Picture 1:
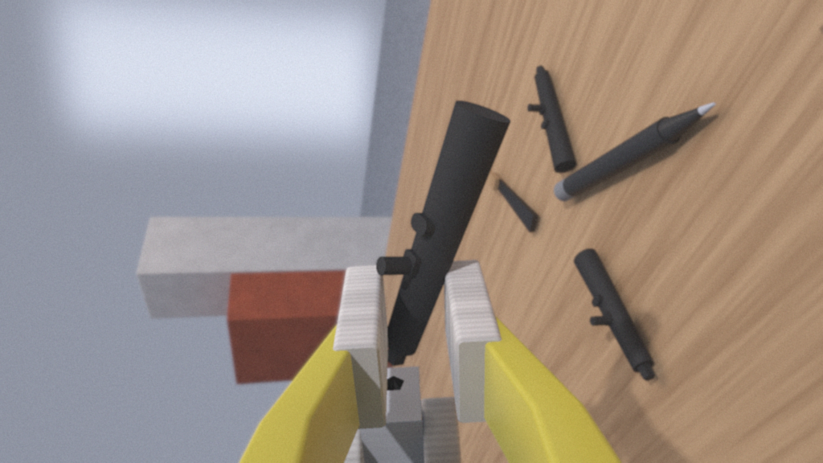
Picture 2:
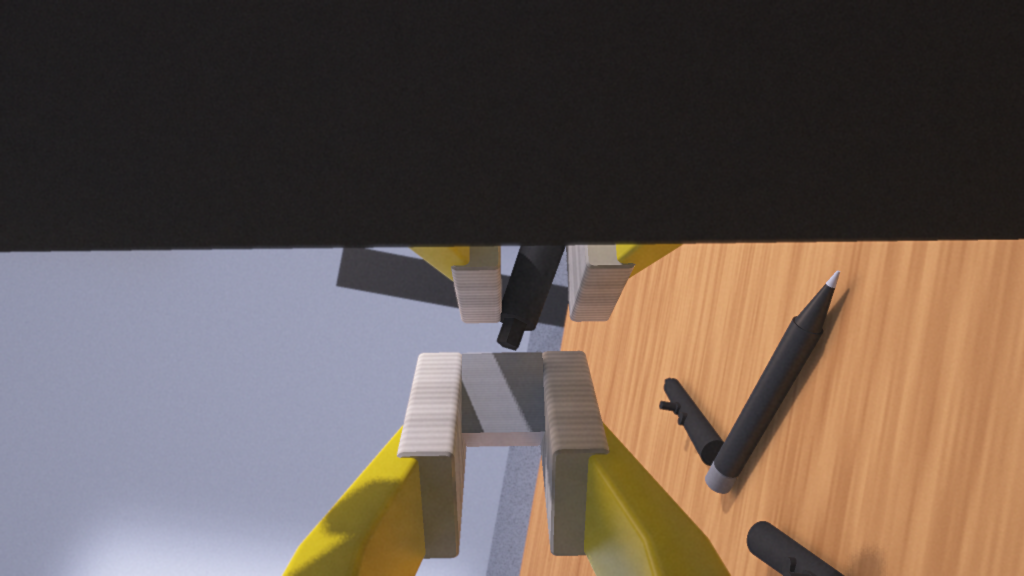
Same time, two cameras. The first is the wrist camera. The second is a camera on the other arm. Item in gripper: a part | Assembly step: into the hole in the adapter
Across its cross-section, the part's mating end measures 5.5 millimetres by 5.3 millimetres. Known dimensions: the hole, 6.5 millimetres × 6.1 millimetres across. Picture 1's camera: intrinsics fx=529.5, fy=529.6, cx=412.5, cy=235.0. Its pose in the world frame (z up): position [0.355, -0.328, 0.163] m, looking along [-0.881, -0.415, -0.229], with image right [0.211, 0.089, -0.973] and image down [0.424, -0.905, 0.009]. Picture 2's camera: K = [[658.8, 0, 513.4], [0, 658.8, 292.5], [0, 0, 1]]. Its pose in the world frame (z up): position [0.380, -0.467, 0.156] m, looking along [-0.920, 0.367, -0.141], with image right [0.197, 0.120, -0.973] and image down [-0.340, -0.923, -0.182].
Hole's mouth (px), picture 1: [393, 383]
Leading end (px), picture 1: [394, 360]
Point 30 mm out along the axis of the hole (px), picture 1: [385, 294]
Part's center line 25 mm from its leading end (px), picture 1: [420, 287]
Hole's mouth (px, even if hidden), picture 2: [504, 368]
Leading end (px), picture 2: [507, 346]
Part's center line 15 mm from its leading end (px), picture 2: [528, 288]
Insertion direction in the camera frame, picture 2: [0.02, 0.94, -0.34]
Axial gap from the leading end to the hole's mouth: 6.0 mm
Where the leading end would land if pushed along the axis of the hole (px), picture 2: [508, 371]
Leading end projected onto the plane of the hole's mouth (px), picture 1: [395, 376]

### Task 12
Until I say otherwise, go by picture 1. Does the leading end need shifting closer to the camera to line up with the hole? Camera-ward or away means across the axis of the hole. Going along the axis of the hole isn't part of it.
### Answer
Yes

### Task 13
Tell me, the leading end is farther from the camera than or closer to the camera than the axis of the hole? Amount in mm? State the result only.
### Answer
2.7 mm farther

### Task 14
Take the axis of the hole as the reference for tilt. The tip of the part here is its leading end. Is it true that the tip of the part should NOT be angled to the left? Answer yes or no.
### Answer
yes

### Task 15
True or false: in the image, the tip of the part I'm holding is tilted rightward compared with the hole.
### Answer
False

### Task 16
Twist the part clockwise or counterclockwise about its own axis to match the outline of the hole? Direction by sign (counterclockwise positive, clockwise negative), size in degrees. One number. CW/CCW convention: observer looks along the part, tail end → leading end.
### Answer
-28
